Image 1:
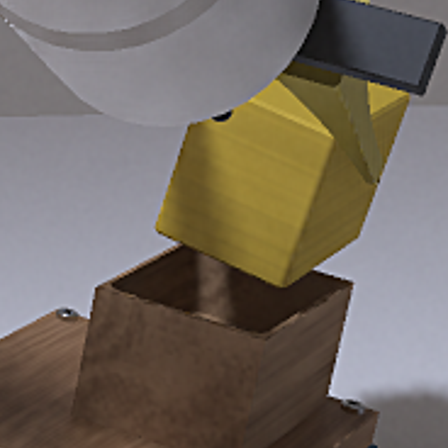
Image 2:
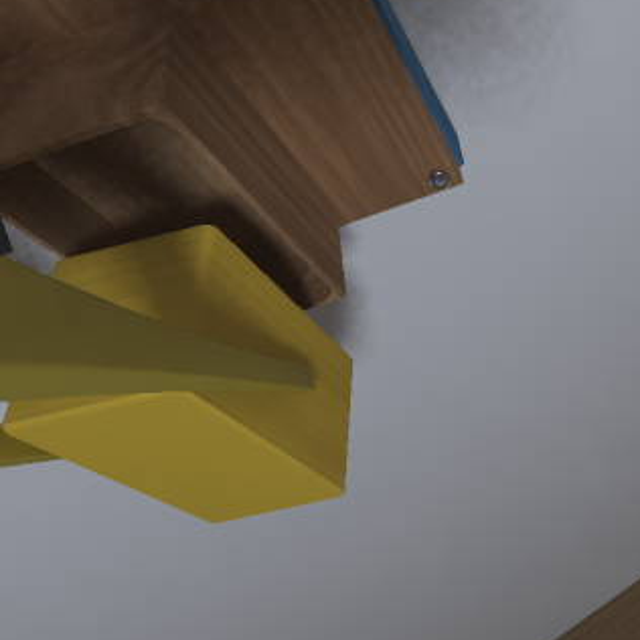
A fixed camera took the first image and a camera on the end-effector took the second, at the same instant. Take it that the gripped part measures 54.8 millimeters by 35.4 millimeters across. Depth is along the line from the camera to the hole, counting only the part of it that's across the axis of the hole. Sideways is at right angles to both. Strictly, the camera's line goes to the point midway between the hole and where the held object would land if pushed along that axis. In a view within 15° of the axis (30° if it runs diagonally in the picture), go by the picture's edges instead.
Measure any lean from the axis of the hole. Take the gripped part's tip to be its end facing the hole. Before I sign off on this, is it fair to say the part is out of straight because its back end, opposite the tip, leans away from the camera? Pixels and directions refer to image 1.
No
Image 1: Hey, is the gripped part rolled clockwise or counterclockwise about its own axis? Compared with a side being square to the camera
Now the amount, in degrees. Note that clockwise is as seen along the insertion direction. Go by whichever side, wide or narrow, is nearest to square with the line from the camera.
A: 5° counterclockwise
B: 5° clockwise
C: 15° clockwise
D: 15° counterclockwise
C
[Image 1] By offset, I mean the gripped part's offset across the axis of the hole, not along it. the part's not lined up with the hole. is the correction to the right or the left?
to the left
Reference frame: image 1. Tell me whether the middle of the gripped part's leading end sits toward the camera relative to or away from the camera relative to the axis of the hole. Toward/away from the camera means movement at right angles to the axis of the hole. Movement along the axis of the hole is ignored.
away
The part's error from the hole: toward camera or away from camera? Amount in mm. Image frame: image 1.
Away from camera, 13.5 mm.
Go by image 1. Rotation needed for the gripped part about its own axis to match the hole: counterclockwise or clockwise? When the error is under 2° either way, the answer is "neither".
neither
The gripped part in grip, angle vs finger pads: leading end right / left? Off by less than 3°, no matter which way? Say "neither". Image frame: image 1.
left
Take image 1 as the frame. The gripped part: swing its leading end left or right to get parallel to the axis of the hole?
right
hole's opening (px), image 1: (228, 283)
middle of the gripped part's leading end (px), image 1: (258, 235)
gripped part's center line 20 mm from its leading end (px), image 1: (284, 161)
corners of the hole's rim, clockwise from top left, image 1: (104, 286), (198, 236), (346, 281), (261, 336)
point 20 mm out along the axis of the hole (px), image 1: (245, 205)
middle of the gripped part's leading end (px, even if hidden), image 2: (224, 316)
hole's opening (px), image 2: (181, 249)
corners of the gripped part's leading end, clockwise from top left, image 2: (60, 260), (211, 223), (351, 358), (235, 385)
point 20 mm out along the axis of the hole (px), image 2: (179, 318)
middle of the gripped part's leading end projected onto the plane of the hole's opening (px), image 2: (224, 286)
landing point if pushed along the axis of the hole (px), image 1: (250, 271)
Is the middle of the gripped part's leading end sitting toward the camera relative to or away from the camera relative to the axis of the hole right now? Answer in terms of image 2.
away
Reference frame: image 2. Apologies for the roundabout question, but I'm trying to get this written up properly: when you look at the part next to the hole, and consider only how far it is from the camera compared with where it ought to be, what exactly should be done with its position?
Move it closer to the camera
